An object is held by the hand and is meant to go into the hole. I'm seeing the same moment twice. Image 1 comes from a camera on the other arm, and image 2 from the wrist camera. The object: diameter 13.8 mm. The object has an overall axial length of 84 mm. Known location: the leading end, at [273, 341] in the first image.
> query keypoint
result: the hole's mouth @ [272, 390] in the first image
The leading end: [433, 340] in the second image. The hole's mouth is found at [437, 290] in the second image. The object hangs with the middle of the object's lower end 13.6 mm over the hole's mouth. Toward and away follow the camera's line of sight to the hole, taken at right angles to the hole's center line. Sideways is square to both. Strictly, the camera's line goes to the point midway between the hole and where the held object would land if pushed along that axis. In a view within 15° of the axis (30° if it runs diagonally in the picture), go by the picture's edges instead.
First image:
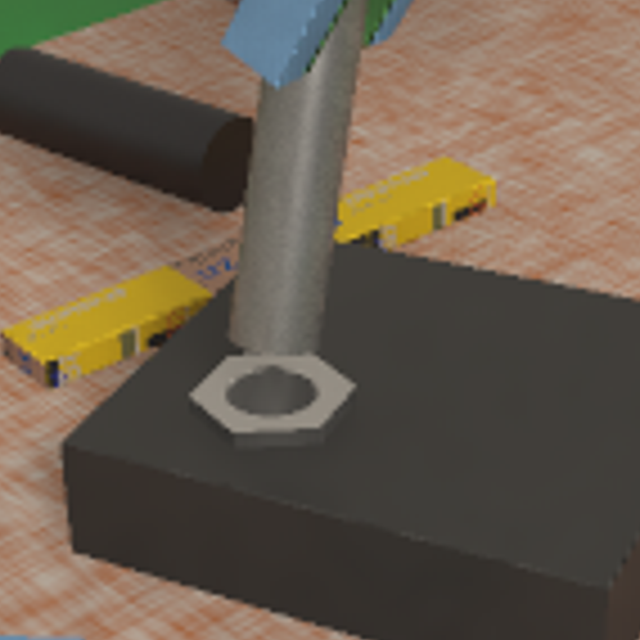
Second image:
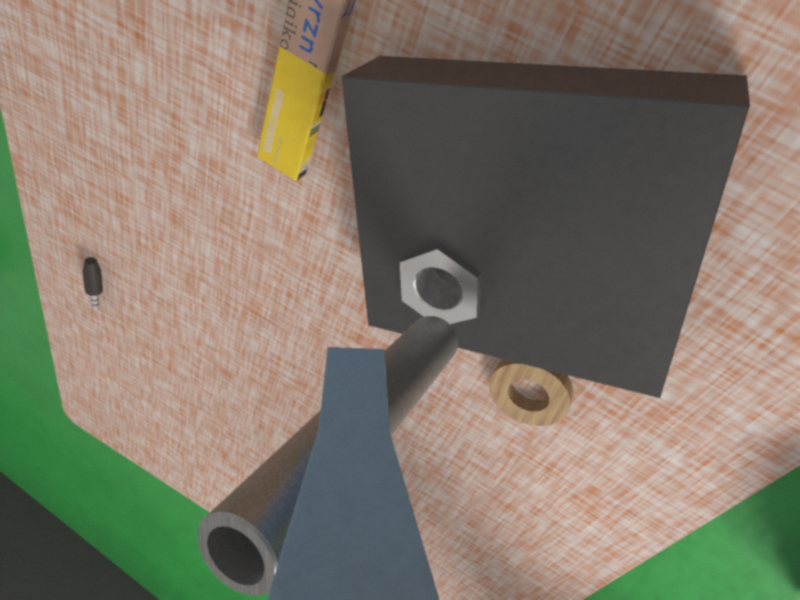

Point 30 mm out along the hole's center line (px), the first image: [265, 222]
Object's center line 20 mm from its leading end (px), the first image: [290, 213]
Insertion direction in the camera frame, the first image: [0.07, 0.85, 0.53]
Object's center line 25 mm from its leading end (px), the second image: [397, 378]
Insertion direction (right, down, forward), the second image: [0.42, -0.55, 0.73]
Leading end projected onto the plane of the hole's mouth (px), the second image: [451, 311]
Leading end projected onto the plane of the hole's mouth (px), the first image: [276, 416]
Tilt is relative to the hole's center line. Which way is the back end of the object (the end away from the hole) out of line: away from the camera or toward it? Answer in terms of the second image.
Toward it
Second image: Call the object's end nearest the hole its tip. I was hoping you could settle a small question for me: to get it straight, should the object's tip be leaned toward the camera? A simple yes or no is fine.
Yes
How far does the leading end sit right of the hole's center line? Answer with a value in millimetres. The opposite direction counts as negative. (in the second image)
6.5
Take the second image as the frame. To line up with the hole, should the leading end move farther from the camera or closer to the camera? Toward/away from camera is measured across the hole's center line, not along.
Closer
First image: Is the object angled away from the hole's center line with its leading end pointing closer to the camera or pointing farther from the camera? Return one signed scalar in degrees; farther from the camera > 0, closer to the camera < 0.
-14
